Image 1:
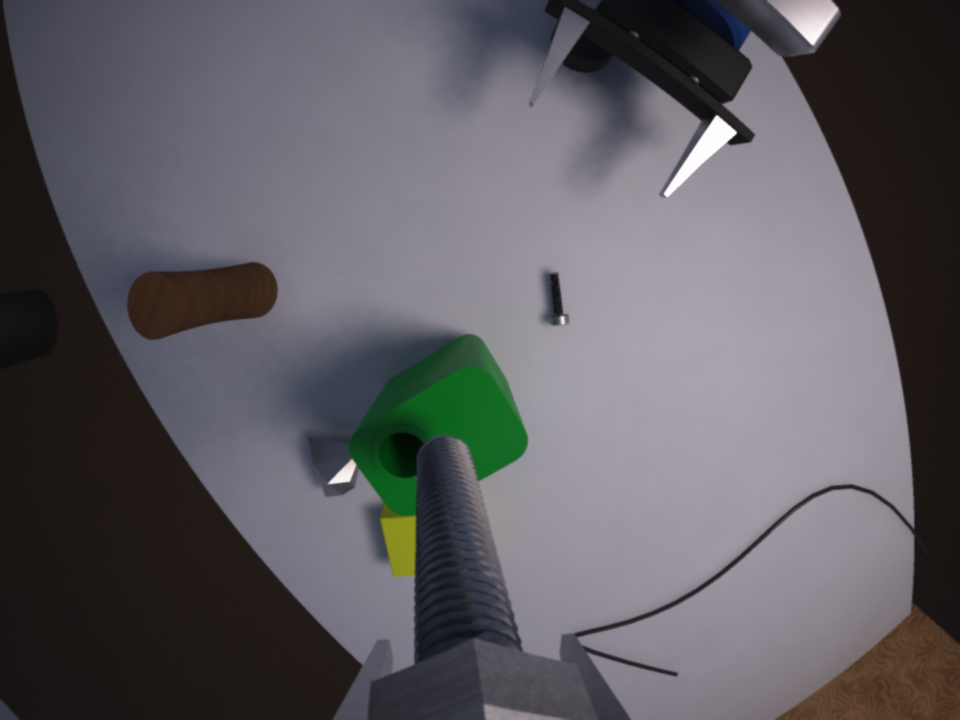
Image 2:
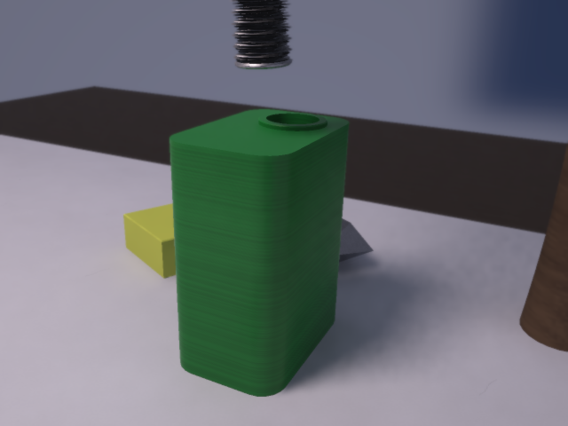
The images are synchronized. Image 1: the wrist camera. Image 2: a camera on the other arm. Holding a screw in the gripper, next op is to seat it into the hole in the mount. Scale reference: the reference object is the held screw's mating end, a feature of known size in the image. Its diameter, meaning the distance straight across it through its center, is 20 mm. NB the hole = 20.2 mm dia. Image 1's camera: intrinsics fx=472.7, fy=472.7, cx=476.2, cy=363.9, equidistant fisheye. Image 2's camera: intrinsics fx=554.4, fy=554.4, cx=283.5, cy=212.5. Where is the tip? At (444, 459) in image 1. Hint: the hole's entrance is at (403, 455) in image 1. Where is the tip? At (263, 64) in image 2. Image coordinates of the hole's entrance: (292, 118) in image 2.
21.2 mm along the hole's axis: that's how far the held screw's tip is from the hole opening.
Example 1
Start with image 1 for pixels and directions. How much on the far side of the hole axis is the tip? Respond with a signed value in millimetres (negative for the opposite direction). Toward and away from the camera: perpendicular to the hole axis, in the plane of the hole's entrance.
-11.3
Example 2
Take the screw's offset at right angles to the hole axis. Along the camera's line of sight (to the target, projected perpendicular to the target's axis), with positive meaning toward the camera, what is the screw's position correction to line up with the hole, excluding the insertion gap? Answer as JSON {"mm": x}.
{"mm": -11.3}
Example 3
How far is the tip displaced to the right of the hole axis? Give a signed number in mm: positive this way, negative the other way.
15.6
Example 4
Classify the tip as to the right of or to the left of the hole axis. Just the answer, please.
right
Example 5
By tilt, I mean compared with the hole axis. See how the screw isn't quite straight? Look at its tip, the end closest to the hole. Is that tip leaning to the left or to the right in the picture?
Left
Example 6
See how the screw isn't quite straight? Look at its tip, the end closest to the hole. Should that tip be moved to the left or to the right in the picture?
Right
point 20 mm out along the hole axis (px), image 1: (396, 476)
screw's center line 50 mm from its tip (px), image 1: (453, 534)
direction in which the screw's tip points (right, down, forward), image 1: [-0.11, -0.20, 0.97]
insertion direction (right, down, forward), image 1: [-0.03, -0.20, 0.98]
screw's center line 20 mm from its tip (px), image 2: (260, 1)
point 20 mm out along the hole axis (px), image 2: (294, 64)
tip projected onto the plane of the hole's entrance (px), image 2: (262, 127)
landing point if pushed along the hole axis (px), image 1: (446, 438)
